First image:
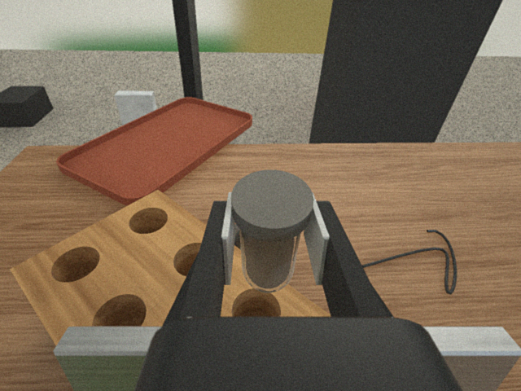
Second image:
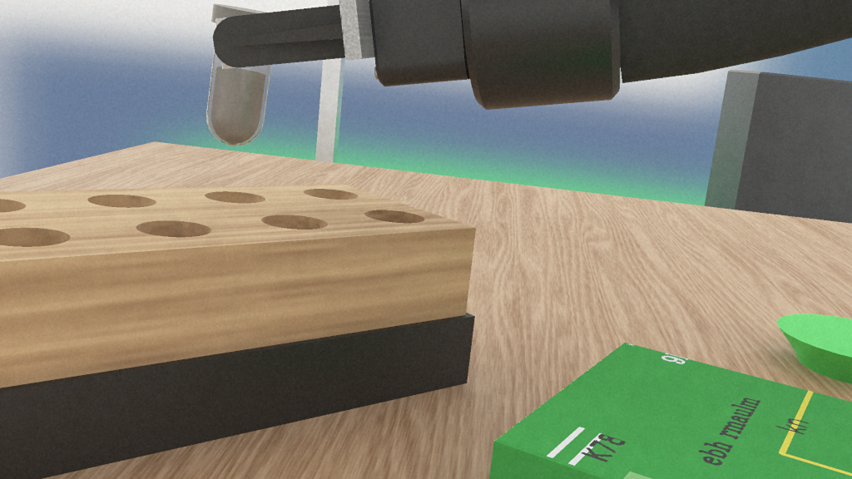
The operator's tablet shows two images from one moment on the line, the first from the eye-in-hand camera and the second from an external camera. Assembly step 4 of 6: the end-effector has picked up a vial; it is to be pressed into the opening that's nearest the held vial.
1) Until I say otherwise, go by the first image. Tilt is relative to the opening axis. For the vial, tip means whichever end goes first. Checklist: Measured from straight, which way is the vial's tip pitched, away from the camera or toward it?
The tip is pitched 5° away from the camera.

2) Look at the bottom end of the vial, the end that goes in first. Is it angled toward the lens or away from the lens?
away

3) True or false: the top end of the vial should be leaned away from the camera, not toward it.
True

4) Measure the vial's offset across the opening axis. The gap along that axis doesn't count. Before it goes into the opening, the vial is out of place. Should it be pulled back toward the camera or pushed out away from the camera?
Pulled back

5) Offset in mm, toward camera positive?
-5.0 mm

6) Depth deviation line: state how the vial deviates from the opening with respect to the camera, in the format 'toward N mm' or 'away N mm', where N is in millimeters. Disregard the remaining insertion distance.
away 5.0 mm

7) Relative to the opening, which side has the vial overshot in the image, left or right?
Right

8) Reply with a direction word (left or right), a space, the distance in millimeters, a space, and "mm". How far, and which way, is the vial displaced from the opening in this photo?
right 4.1 mm
